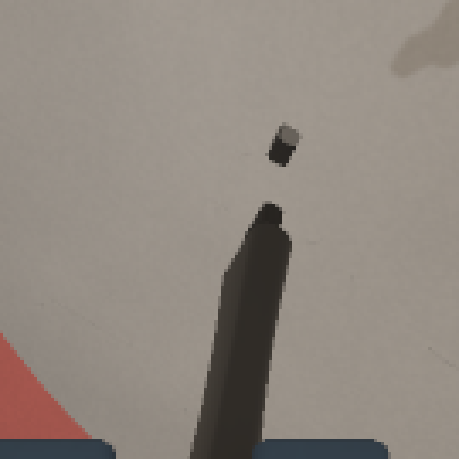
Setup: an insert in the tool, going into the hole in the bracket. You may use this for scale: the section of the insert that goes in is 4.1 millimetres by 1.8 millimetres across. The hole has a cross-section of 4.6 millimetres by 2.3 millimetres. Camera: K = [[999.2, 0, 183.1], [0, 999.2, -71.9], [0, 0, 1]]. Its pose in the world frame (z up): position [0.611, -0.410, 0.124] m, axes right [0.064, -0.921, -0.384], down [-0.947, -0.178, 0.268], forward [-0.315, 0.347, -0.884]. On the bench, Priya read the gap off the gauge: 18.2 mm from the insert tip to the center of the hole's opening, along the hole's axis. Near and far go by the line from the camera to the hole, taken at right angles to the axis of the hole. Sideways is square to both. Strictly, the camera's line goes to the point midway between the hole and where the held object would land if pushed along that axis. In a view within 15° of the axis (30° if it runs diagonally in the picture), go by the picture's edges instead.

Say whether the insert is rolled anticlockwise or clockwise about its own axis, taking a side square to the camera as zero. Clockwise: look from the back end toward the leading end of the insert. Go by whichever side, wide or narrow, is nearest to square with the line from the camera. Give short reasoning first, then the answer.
Across its leading end, its midline runs from (254, 217) to (273, 227)
Square to the camera, that would run from (253, 220) to (274, 225)
So it's rolled about 19° clockwise
Final answer: clockwise
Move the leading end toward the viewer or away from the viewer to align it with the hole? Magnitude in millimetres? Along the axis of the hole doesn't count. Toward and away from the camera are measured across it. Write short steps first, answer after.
Leading end at (264, 222), hole at (283, 145)
Gap along the axis ≈ 18.2 mm
Pushed straight in, it lands at (321, 125)
Its miss has a component of 38.1 px toward the viewer
Scale that way ≈ 8.57 px/mm
Offset = 38.1 / 8.57 = 4.4 mm
Final answer: 4.4 mm away
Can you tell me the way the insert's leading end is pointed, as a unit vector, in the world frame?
[-0.07, 0.22, -0.97]
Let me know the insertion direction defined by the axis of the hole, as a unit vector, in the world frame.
[0.00, 0.00, -1.00]
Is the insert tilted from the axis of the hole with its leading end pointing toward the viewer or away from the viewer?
away
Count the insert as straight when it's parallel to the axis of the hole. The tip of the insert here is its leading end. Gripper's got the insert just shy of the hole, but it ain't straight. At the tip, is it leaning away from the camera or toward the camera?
Away
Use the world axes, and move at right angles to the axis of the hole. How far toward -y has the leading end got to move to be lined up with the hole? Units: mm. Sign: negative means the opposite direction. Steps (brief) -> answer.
Move to the right ≈ -2.1 mm, along [-0.37, -0.93, 0.00]
Move away from the viewer ≈ 4.4 mm, along [-0.93, 0.37, 0.00]
y: -2.1 × -0.93 + 4.4 × 0.37 = 3.6 mm
Final answer: -3.6
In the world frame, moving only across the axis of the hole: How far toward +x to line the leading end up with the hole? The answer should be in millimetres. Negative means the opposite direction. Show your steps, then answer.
Move to the right ≈ -2.1 mm, along [-0.37, -0.93, 0.00]
Move away from the viewer ≈ 4.4 mm, along [-0.93, 0.37, 0.00]
x: -2.1 × -0.37 + 4.4 × -0.93 = -3.3 mm
Final answer: -3.3
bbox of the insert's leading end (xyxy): [243, 198, 285, 246]
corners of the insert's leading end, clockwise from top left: (266, 198), (285, 208), (262, 246), (243, 236)
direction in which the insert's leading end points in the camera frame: [0.17, -0.23, 0.96]
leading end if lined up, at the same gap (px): (220, 244)
